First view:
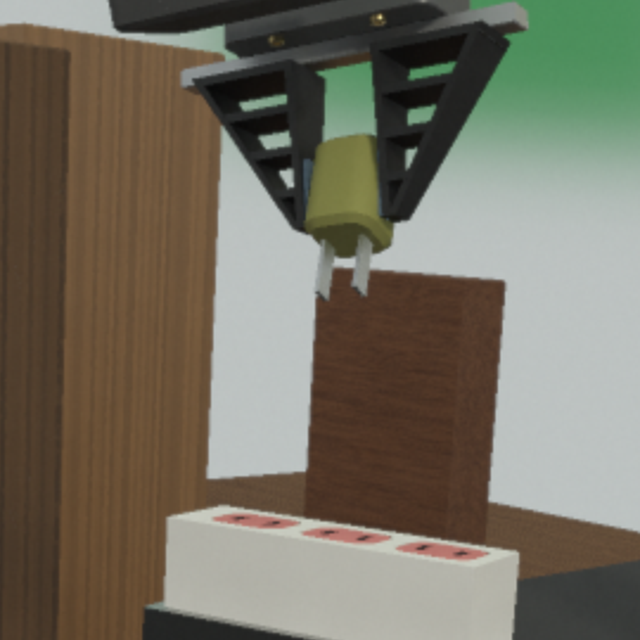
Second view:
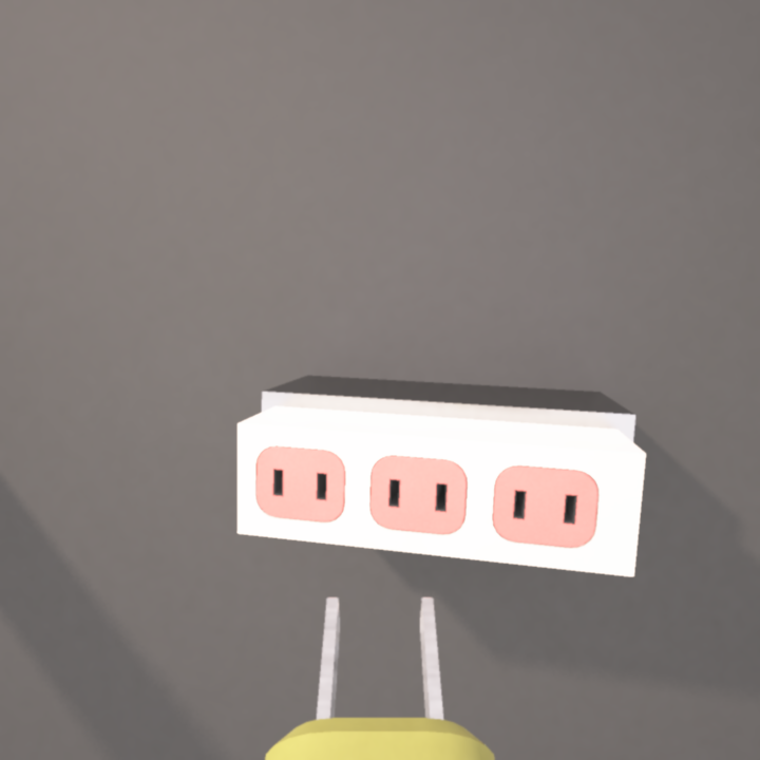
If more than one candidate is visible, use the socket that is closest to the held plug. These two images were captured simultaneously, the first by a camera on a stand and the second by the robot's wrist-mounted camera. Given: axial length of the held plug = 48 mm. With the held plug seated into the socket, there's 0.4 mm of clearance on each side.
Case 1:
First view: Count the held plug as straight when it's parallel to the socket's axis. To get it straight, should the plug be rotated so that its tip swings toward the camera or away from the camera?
Away from the camera
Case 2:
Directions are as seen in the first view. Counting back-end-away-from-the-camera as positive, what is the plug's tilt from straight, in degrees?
30 degrees
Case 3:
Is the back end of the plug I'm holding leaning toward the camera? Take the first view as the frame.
No.
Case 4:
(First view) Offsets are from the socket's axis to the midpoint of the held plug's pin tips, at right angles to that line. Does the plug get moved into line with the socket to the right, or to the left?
right
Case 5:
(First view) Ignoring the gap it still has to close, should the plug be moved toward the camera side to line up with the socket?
No
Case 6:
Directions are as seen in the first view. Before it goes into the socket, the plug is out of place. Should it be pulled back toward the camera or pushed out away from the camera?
Pushed out
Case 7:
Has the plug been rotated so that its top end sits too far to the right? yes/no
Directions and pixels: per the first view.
yes
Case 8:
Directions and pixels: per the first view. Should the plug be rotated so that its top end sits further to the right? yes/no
no
